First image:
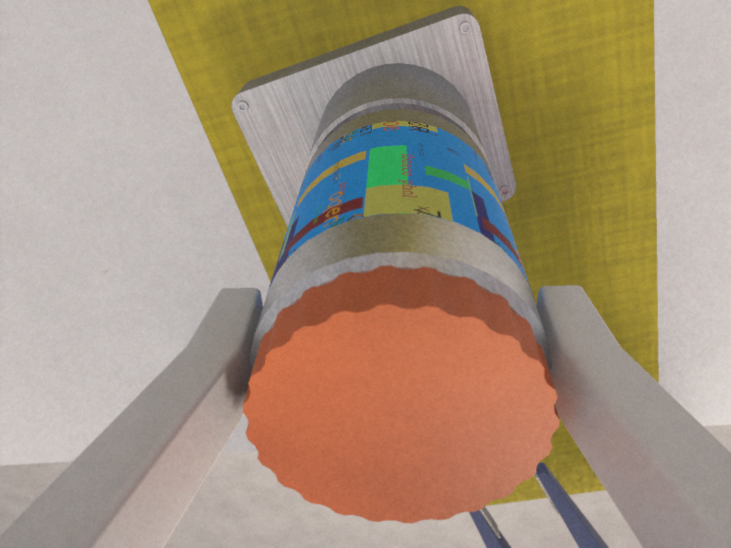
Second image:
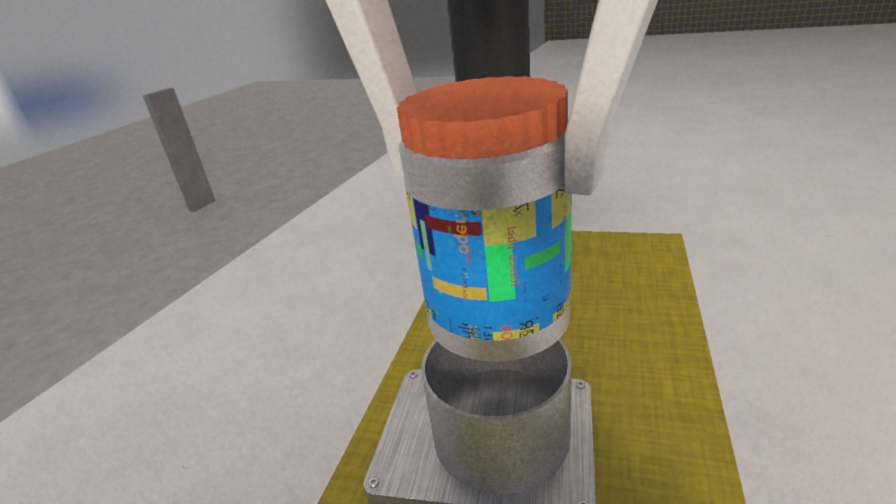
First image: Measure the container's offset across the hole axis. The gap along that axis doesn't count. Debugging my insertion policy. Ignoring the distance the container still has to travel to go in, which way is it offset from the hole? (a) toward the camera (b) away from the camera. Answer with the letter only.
a
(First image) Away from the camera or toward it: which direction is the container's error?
Toward the camera.
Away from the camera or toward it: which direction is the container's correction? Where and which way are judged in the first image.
Away from the camera.
